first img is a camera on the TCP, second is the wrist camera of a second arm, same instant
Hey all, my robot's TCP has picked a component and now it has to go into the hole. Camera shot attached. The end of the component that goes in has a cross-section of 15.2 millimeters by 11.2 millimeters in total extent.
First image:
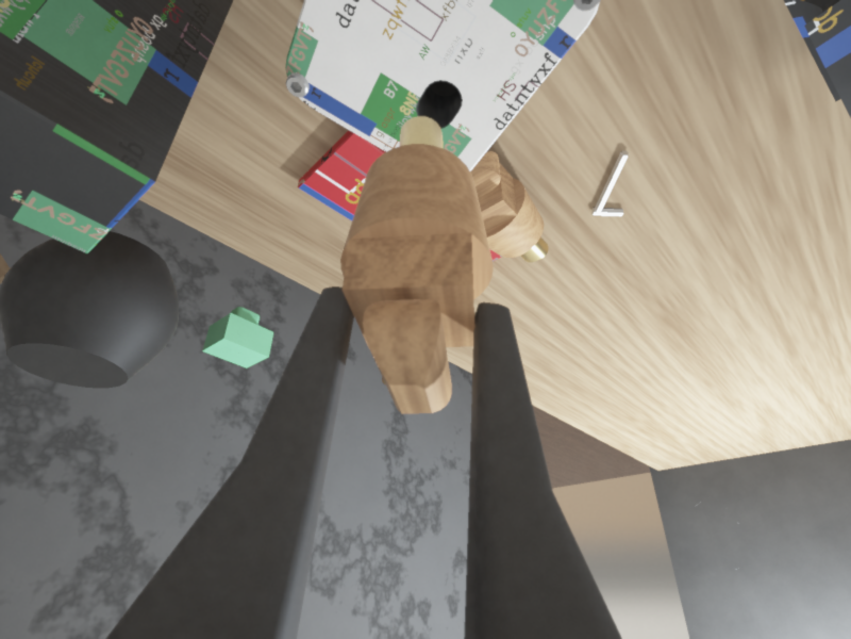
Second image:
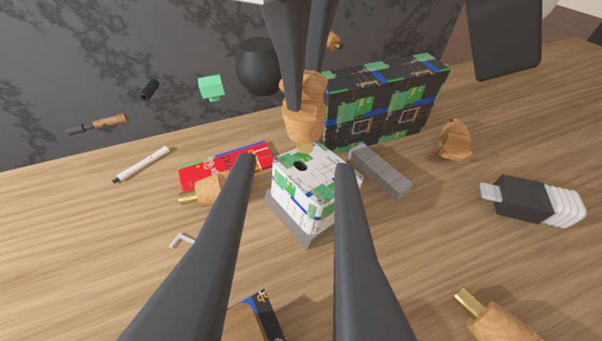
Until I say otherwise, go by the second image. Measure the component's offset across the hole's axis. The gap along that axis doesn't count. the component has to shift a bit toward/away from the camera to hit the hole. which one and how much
toward, 1 mm

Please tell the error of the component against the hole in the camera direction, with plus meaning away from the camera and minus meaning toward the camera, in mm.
+1 mm

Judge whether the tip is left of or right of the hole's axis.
right

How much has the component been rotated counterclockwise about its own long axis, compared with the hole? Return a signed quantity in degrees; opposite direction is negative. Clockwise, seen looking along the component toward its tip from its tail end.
35

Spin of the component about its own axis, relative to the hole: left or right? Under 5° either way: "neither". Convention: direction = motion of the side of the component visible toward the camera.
right

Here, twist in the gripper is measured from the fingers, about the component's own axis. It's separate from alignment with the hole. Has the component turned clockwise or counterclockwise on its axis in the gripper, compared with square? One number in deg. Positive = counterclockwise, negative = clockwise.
10

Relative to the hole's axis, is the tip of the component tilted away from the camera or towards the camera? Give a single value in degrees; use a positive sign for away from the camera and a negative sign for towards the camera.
6

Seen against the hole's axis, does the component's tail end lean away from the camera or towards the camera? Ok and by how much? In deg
6° towards

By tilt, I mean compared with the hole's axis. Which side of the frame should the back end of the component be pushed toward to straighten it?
Right

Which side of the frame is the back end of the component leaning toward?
Left
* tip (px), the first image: x=422, y=139
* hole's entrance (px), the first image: x=438, y=105
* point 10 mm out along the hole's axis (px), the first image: x=433, y=124
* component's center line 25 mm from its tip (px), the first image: x=419, y=208
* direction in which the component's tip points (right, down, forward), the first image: [0.02, -0.86, 0.50]
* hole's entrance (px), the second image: x=300, y=165
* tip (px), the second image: x=305, y=149
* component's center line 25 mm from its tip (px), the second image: x=304, y=128
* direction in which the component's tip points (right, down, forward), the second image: [0.03, 0.66, 0.75]
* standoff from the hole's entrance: 20 mm
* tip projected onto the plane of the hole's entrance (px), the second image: x=302, y=165
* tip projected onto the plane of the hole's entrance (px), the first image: x=433, y=100
